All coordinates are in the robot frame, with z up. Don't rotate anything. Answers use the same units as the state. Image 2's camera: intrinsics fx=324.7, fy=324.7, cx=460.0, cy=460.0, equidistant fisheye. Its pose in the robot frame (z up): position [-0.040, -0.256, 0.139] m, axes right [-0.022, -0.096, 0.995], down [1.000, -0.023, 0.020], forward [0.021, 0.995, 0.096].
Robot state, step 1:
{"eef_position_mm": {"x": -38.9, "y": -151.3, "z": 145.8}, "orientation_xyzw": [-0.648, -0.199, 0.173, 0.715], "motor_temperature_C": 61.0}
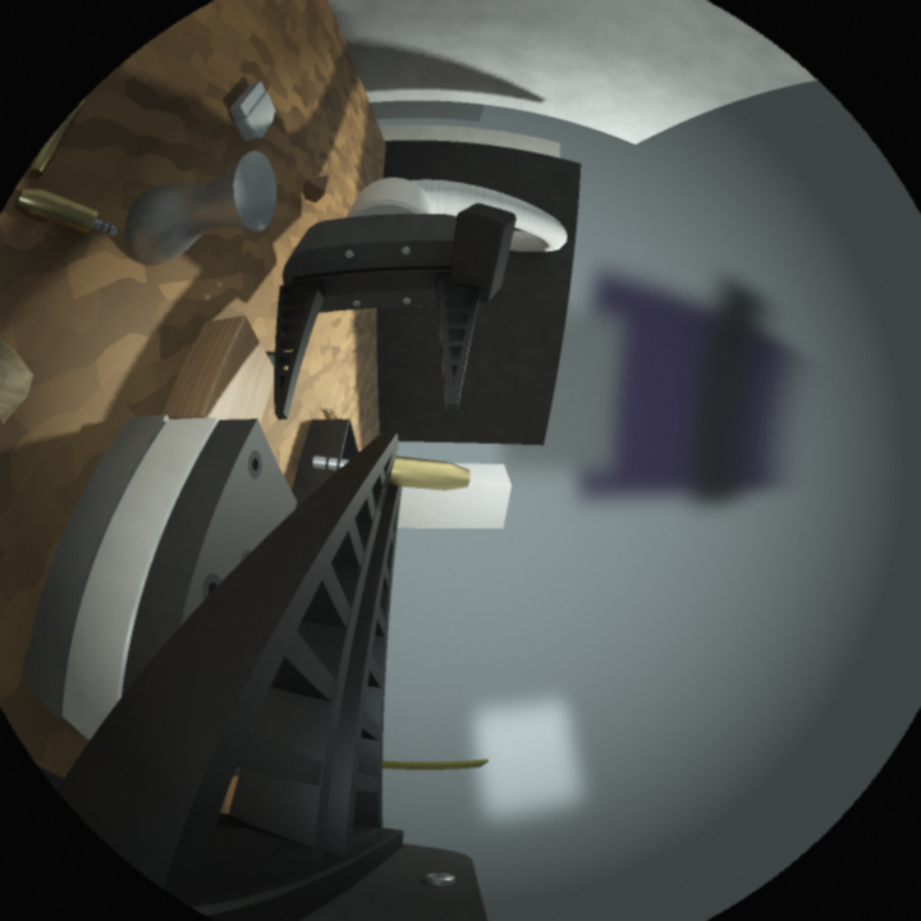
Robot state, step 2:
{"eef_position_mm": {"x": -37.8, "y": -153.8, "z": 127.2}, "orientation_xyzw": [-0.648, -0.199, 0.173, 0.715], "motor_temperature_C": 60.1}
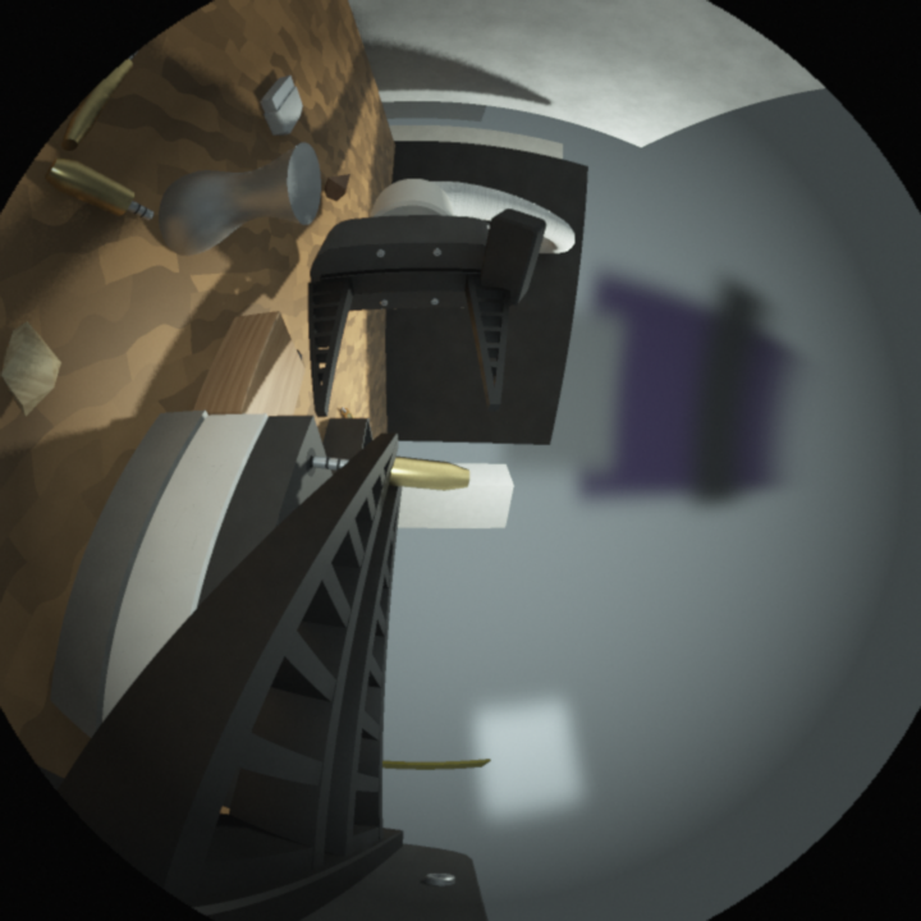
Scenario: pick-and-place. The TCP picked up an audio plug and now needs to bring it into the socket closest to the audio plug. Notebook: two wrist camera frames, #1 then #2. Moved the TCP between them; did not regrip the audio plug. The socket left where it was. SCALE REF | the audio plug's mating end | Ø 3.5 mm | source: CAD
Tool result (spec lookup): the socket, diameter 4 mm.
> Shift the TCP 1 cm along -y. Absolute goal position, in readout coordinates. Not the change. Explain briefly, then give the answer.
Now at {"x": -37.8, "y": -153.8, "z": 127.2}
Move by {"x": 0.0, "y": -10.0, "z": 0.0}
x: -37.8 + 0.0 = -37.8
y: -153.8 - 10.0 = -163.8
z: 127.2 + 0.0 = 127.2
=> {"x": -37.8, "y": -163.8, "z": 127.2}
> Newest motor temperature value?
60.1 C
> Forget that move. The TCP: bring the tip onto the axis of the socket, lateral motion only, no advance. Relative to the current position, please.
{"x": 0.1, "y": -0.7, "z": 0.0}
